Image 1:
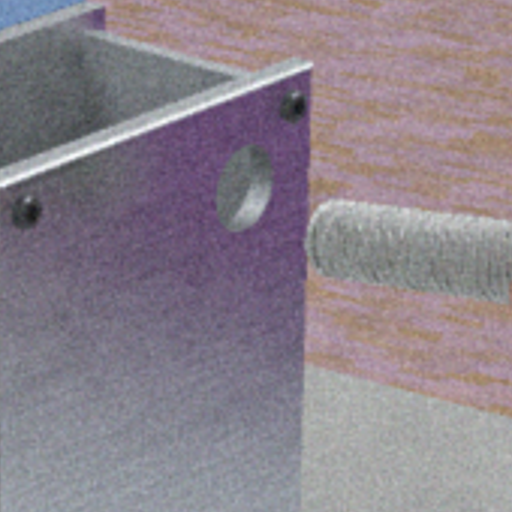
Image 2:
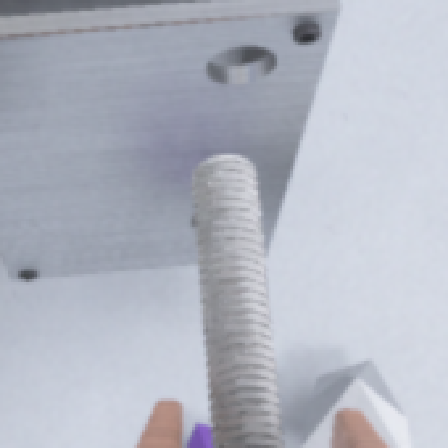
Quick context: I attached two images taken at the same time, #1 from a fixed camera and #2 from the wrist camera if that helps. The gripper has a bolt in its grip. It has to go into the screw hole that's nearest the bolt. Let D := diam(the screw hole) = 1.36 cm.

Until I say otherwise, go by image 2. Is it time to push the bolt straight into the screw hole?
Not yet. Tilt the bolt's back end 9° farther from the camera, pivoting on its tip. Shift the bolt 5.7 mm right. Then push it straight in.
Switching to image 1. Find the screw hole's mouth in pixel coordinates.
(244, 188)
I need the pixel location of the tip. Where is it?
(330, 238)
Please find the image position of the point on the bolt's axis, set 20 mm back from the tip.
(435, 252)
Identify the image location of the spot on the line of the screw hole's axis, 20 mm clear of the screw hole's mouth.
(349, 219)
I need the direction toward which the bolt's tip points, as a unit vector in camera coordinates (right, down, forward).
[-0.69, -0.09, 0.72]
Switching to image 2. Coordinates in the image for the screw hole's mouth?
(241, 65)
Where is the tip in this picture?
(223, 172)
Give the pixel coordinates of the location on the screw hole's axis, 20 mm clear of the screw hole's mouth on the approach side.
(254, 163)
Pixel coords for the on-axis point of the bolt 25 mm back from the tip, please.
(234, 293)
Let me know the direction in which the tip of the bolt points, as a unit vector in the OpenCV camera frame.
[-0.05, -0.90, 0.43]
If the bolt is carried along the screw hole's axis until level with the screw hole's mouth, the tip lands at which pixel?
(211, 71)
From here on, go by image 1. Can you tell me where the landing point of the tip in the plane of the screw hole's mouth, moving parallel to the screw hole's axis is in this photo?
(220, 204)
